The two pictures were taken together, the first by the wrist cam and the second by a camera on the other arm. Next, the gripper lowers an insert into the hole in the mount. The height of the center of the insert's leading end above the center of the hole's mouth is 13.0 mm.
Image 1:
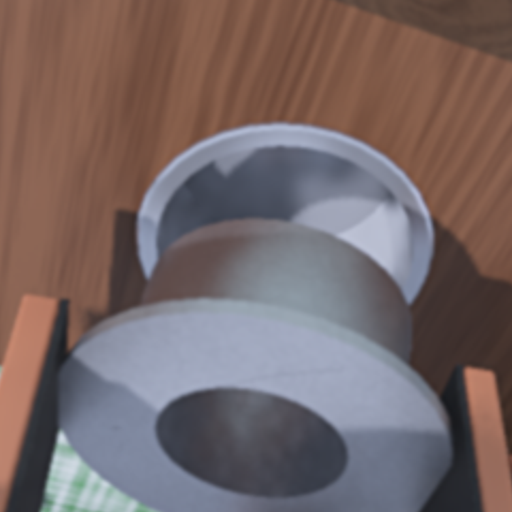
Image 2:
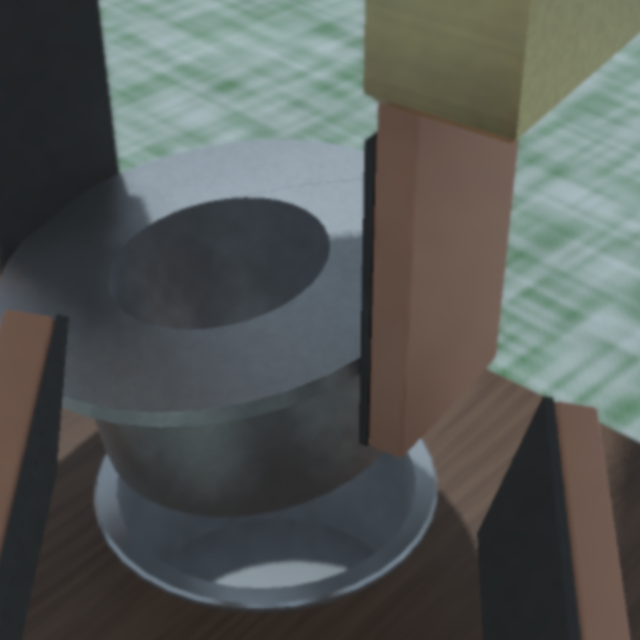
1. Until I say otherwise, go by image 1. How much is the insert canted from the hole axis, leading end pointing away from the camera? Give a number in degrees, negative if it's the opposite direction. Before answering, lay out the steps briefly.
If it were straight, the insert would be seen about 44° from end-on
It's seen about 50° from end-on
Its back end leans 50 - 44 = 6° away from the camera, so its leading end points toward the camera
Answer: -6
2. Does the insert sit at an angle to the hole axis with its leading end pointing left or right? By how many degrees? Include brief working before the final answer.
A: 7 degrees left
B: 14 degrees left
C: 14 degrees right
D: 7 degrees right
Leading end at (278, 319)
20 mm back along its center line: (254, 432)
If it were straight, that would be at (274, 426)
The difference has a component of 19.8 px left
At about 7.62 px/mm, that's 19.8 / 7.62 = 2.6 mm
Its back end leans asin(2.6 / 20) = 7° that way, so its leading end points right
Answer: D
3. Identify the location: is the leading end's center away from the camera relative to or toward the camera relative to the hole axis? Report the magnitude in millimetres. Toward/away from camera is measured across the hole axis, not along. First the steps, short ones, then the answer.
Image 1: leading end at (278, 319), hole at (285, 256)
Image 2: leading end at (256, 405), hole at (267, 478)
Let g be the gap along the axis, d the offset away from image 1's camera, and s the offset to the right in image 1
s ≈ -0.6 mm
In image 1 it looks 9.1 mm out along the axis: 0.65 g + 0.76 d = 9.1
In image 2 it looks 9.2 mm out along the axis: 0.74 g - 0.6 d - 0.31 s = 9.2
Solving: g = 12.9 mm, d = 0.9 mm
Answer: away, 0.9 mm
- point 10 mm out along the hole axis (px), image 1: (283, 300)
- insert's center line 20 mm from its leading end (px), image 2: (223, 275)
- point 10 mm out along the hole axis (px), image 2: (264, 420)
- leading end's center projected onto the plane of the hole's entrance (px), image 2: (260, 481)
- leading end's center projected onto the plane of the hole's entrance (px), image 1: (281, 260)
